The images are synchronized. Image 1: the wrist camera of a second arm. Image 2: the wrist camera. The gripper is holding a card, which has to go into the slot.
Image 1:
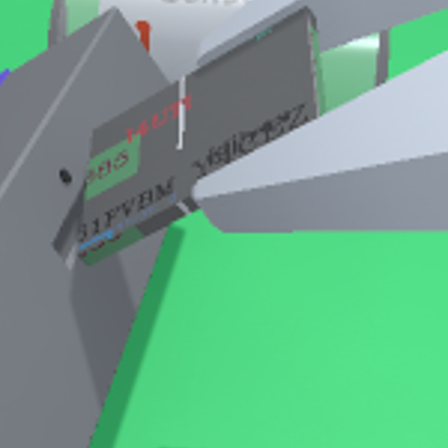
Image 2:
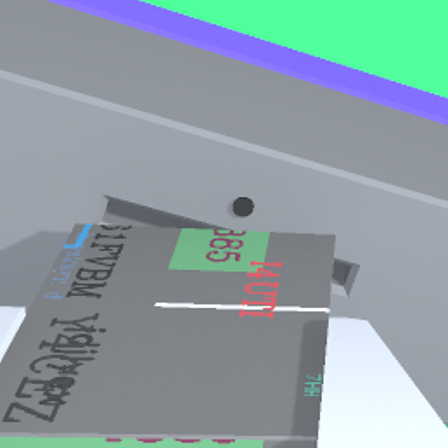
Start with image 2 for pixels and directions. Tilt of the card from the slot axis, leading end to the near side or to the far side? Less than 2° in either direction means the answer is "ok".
ok

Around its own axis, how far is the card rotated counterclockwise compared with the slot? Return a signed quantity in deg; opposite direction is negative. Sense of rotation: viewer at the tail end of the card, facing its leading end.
15

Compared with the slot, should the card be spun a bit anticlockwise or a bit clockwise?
clockwise

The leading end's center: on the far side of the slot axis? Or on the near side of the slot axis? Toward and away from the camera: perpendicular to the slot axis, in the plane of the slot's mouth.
Near side

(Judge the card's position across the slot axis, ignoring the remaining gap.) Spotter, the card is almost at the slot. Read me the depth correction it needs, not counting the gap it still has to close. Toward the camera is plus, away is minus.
-2 mm

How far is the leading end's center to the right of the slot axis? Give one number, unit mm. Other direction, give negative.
-2

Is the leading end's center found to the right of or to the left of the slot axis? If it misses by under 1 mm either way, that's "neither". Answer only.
Left

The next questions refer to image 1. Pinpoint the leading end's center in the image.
[89, 195]

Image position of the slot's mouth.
[86, 206]

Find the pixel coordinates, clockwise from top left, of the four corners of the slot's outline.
[101, 156], [112, 171], [68, 262], [56, 246]

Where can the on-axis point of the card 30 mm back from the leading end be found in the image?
[302, 77]

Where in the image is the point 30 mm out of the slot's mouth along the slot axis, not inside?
[293, 92]

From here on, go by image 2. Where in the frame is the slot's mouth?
[228, 247]

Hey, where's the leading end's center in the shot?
[208, 238]

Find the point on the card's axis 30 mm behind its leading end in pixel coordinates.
[149, 431]

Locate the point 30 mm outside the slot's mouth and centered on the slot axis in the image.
[178, 436]

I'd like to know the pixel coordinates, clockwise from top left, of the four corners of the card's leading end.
[76, 222], [335, 233], [334, 253], [76, 242]

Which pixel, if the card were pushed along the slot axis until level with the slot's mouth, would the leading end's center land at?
[211, 226]

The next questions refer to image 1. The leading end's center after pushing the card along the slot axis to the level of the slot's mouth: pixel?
[74, 204]
